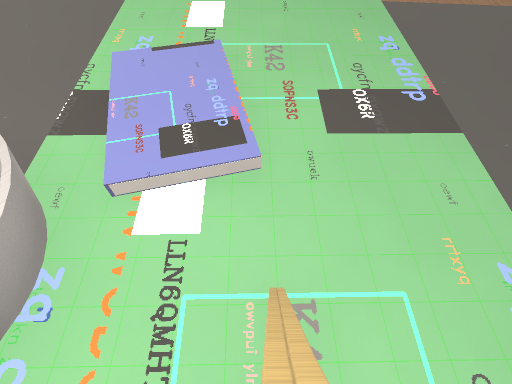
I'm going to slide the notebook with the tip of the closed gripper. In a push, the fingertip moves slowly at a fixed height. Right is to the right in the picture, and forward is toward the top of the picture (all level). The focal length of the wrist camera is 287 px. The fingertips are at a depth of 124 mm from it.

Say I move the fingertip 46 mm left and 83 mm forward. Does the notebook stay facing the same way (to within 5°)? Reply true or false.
true

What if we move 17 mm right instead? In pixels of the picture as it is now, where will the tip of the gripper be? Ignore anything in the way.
(314, 292)

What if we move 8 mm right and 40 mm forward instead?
(288, 212)
